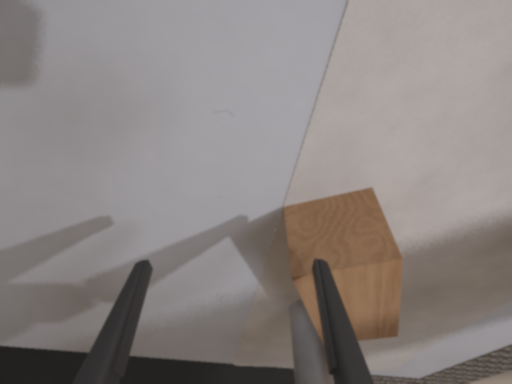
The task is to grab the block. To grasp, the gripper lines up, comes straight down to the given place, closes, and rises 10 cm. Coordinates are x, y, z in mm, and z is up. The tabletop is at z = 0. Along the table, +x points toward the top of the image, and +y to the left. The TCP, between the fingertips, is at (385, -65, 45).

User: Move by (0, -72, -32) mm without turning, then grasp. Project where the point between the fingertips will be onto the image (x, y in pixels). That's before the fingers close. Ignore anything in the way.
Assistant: (371, 209)

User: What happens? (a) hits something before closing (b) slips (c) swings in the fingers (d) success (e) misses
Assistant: b

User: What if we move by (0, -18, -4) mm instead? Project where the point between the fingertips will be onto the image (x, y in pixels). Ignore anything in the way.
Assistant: (272, 254)

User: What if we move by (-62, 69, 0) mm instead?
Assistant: (121, 319)

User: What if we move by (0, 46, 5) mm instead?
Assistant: (125, 274)

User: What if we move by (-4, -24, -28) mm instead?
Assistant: (280, 220)
